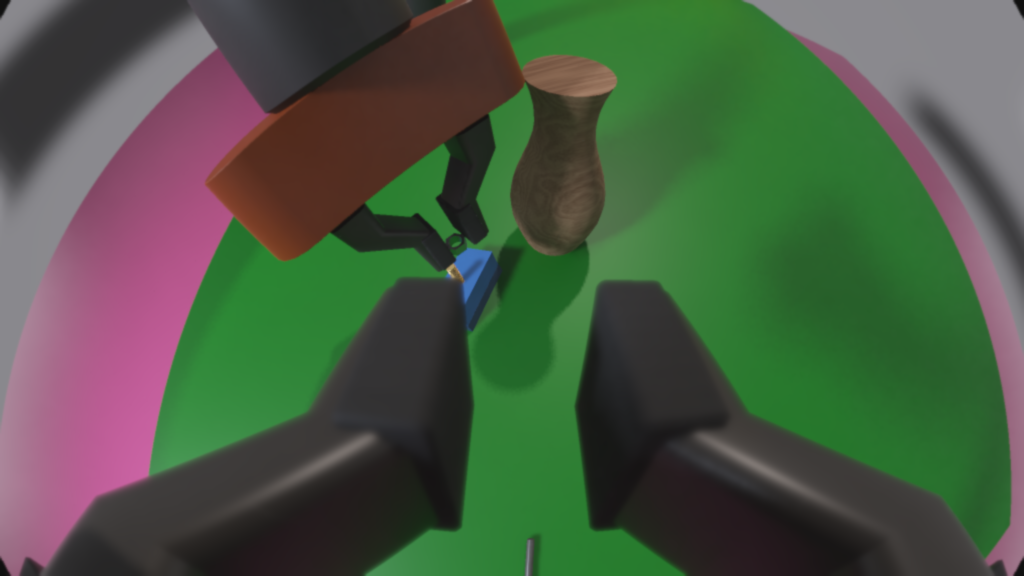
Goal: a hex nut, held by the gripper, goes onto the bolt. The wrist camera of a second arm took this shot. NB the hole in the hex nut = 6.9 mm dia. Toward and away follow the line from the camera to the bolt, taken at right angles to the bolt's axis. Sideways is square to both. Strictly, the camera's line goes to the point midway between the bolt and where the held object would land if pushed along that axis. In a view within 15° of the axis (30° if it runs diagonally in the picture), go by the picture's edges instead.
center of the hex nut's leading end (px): (457,247)
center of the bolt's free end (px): (450,266)
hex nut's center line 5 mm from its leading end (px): (454,241)
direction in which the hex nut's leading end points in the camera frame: [0.16, 0.51, 0.85]
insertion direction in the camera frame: [0.27, 0.55, 0.79]
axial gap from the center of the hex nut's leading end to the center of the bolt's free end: 31.2 mm
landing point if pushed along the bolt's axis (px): (478,282)

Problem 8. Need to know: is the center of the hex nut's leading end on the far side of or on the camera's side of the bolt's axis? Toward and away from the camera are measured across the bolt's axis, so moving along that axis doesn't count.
camera's side

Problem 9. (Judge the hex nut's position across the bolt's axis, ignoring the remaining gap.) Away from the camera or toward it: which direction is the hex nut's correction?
Away from the camera.
